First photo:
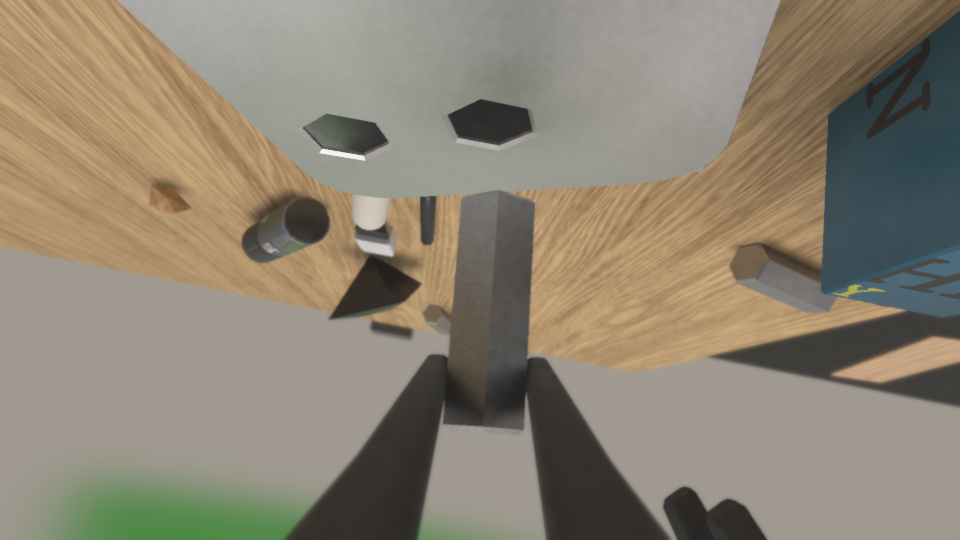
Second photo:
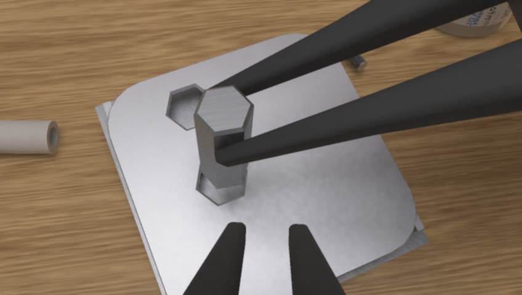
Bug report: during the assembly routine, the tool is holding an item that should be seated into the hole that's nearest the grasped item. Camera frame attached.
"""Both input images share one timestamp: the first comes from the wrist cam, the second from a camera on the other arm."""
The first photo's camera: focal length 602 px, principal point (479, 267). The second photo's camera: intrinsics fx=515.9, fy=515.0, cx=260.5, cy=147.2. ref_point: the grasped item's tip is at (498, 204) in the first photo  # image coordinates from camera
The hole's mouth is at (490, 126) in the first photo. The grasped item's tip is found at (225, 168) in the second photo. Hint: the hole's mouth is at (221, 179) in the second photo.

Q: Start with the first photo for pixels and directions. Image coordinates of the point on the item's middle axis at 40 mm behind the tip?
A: (484, 405)
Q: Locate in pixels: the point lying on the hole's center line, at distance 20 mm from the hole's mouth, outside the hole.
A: (488, 214)
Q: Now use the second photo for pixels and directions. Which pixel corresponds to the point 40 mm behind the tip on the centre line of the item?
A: (224, 116)
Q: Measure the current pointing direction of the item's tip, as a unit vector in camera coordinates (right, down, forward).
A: [-0.06, 0.40, 0.92]
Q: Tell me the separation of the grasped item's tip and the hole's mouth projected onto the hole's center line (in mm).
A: 17.9 mm
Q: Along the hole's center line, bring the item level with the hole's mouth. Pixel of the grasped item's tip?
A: (224, 183)
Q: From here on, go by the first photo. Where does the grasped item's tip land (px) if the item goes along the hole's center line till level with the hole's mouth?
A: (499, 125)
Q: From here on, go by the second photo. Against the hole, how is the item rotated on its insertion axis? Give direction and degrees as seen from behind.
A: Clockwise 12°
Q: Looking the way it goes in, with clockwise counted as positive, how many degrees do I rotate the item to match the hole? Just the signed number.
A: -12
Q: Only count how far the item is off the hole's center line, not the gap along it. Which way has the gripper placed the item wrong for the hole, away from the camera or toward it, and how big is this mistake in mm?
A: Toward the camera, 1.7 mm.
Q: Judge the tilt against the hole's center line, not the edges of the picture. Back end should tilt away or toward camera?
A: toward
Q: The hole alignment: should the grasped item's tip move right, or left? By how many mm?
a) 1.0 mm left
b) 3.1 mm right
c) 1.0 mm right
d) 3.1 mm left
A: a
